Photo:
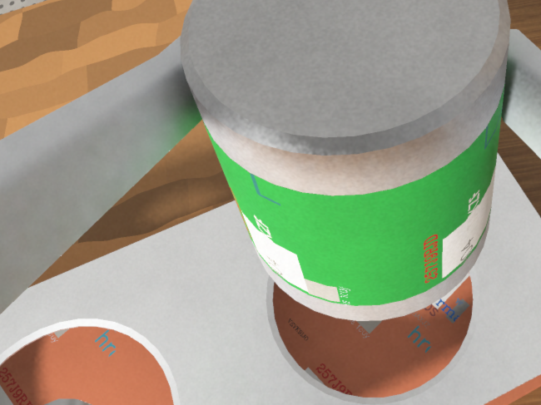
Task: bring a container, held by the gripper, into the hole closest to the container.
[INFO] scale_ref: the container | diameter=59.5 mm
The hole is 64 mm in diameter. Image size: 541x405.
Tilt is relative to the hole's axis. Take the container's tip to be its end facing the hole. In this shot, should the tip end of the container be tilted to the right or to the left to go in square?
It should be tilted to the left.
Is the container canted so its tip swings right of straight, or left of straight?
Right
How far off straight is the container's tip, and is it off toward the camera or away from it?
5°, toward the camera
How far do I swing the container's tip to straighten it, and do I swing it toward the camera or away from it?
5°, away from the camera
